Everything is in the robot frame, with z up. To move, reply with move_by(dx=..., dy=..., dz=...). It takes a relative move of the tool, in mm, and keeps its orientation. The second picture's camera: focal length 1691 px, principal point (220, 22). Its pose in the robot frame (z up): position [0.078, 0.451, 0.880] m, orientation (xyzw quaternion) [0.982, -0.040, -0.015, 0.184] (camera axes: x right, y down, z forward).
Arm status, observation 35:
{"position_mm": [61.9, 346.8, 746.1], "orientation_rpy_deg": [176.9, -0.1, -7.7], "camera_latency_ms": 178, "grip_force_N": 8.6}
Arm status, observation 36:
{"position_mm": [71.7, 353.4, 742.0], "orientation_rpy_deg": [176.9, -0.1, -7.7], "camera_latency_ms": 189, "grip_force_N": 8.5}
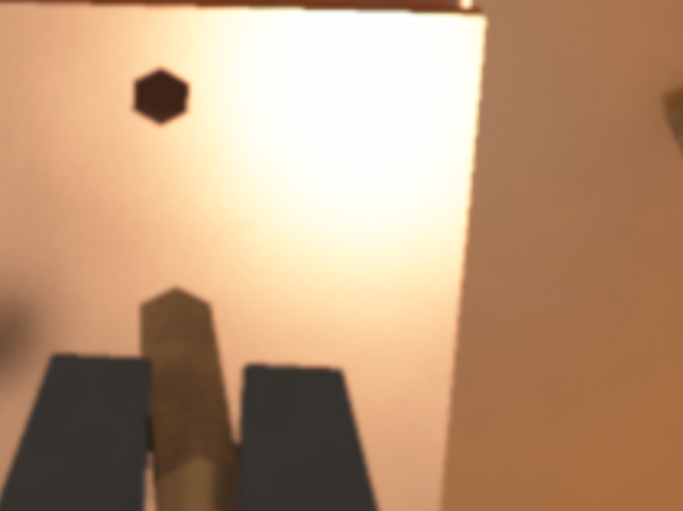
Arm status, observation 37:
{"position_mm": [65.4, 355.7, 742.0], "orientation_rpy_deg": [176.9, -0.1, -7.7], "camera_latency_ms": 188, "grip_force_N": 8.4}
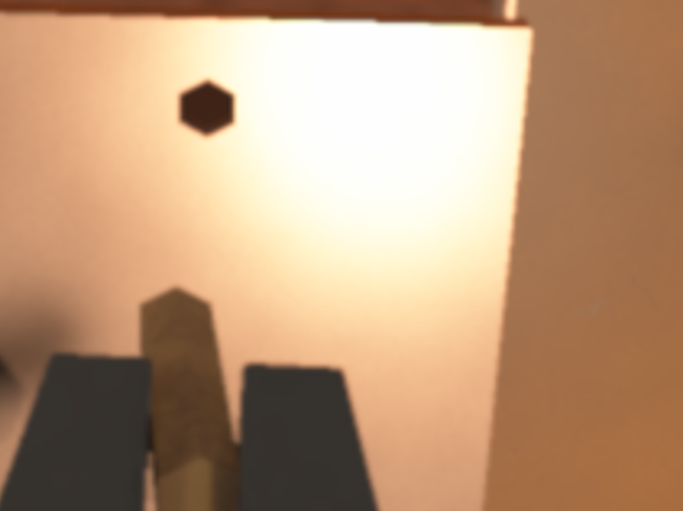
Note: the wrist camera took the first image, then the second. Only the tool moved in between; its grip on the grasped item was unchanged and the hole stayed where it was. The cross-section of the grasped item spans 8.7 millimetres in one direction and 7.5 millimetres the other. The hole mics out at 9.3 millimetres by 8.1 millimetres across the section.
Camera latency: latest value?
188 ms

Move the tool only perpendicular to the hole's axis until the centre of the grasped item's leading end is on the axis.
move_by(dx=1.9, dy=-2.4, dz=0.0)

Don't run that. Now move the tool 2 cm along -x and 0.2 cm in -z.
move_by(dx=-20.0, dy=0.0, dz=-2.0)
